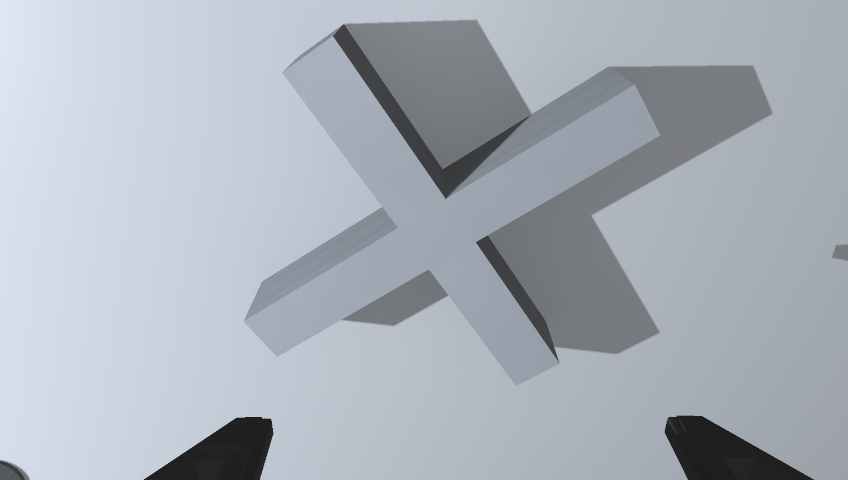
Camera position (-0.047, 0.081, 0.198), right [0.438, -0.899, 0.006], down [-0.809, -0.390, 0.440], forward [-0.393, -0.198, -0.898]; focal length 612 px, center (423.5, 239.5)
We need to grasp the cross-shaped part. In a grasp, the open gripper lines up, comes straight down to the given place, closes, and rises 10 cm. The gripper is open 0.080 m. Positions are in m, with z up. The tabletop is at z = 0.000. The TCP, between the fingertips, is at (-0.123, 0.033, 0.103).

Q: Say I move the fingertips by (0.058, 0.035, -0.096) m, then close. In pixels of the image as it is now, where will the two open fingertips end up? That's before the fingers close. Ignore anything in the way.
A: (299, 19) and (569, 19)

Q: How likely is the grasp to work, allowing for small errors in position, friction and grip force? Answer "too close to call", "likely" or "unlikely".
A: unlikely

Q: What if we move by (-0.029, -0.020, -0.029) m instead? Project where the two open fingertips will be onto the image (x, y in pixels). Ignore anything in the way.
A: (330, 446) and (625, 445)

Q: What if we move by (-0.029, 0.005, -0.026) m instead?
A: (239, 425) and (547, 424)

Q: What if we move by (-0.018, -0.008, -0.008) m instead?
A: (286, 466) and (633, 465)
